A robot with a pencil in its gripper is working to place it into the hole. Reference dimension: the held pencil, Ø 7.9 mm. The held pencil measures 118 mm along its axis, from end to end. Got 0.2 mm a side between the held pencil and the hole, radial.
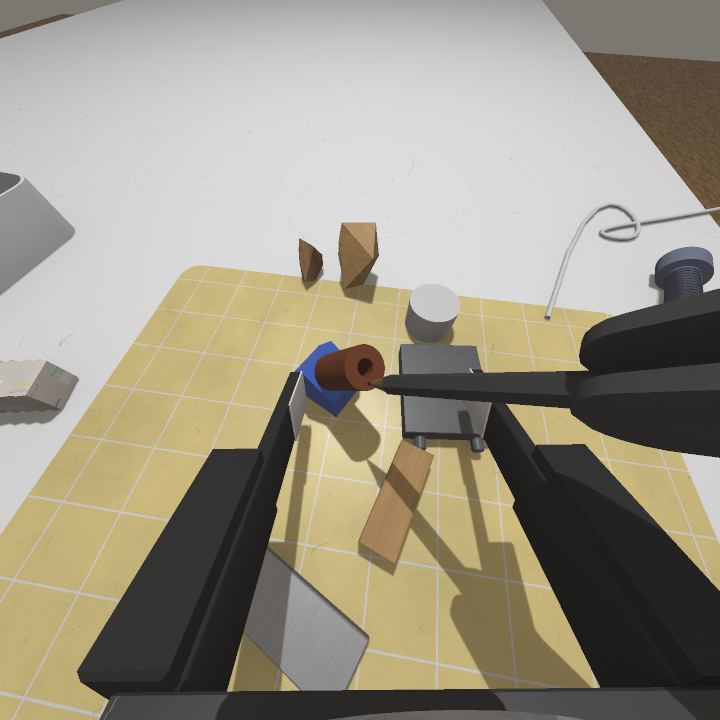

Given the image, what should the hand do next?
Swing the pencil's back end 2° up in the image, pivoting on its leading end. Shift the pencil 7.2 mm up in the image and 1.2 mm farther from the camera. Then push it straight in.
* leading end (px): (367,383)
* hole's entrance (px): (365,367)
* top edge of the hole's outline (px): (364,357)
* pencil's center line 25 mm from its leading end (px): (406,384)
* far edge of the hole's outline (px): (373,366)
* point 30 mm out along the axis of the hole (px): (409,361)
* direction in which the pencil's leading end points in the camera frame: [-0.54, 0.07, 0.84]
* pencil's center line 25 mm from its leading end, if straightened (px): (404,382)
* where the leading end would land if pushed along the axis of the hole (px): (364,383)
